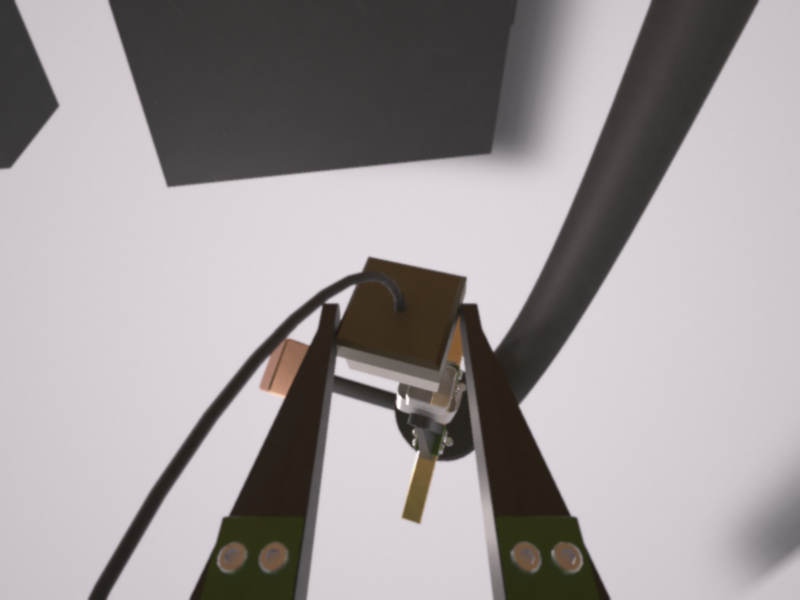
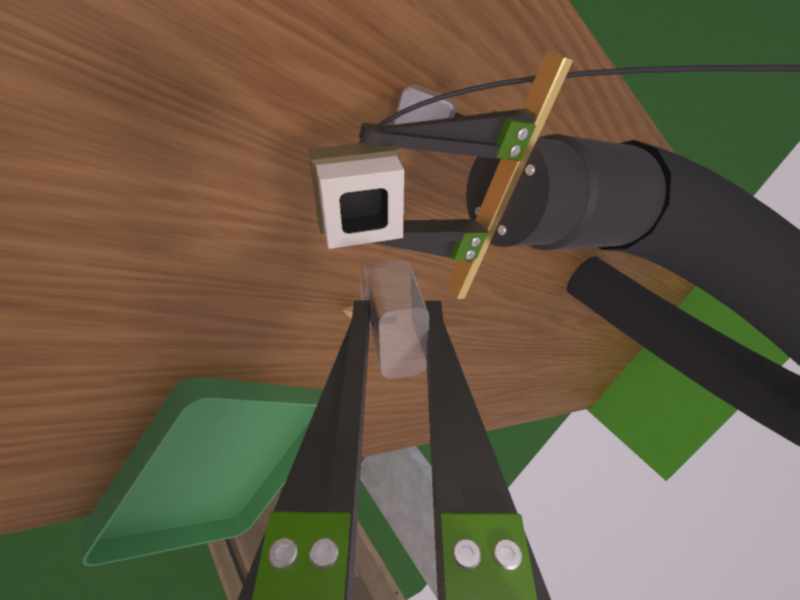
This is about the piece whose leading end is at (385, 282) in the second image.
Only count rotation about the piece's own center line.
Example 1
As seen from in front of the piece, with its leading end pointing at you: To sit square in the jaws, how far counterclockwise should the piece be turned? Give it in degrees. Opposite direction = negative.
1
